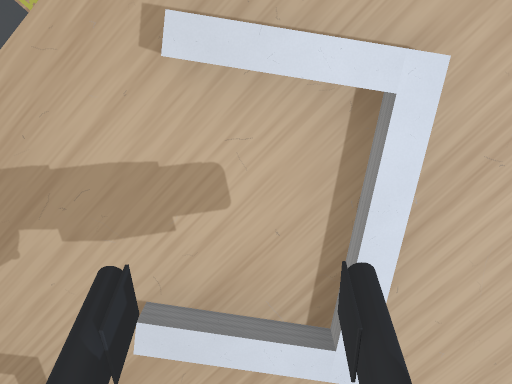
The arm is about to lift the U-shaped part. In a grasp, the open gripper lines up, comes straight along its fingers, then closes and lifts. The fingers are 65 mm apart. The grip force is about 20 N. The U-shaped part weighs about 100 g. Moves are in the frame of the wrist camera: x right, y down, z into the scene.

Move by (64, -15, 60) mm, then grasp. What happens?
It's held firmly, and lifts cleanly.

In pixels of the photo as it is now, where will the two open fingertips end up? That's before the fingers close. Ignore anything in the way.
(311, 227) and (457, 225)

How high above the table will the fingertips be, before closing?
11 mm
